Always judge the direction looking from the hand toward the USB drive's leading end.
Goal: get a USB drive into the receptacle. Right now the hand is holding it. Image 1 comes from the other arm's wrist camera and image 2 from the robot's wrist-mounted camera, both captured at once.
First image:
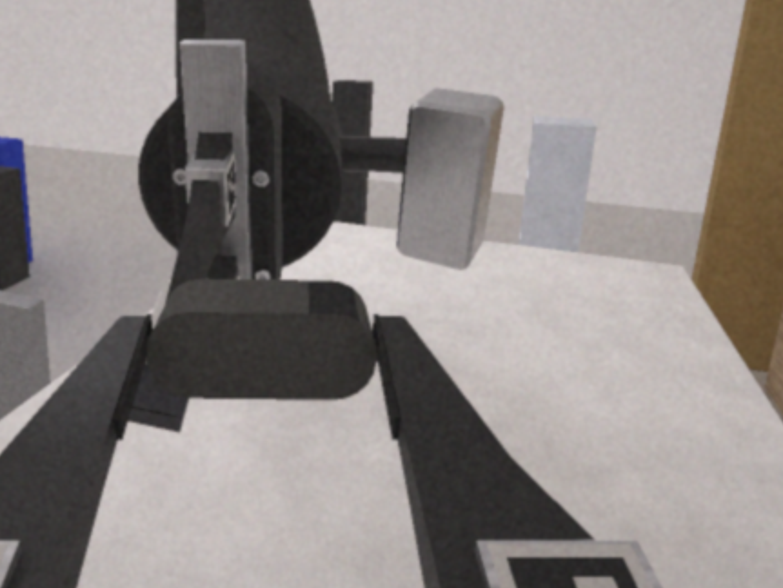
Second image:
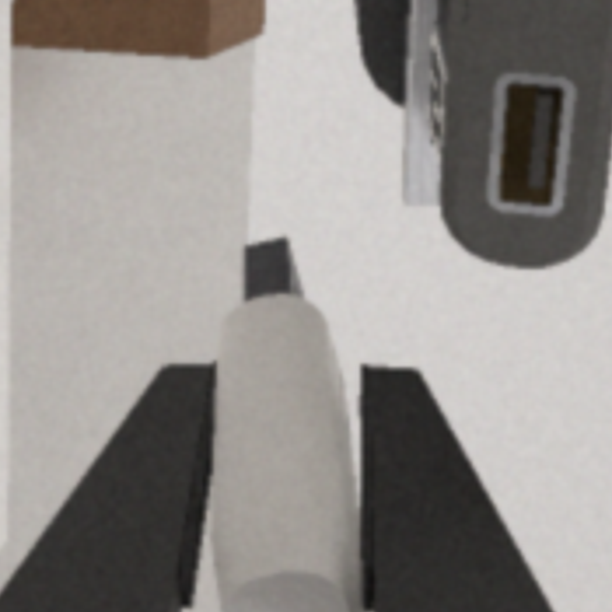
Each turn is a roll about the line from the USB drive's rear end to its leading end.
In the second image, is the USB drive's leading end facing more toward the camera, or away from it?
Away

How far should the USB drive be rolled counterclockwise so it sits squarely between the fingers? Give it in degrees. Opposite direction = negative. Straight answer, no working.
-13.5

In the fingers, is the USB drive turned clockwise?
No
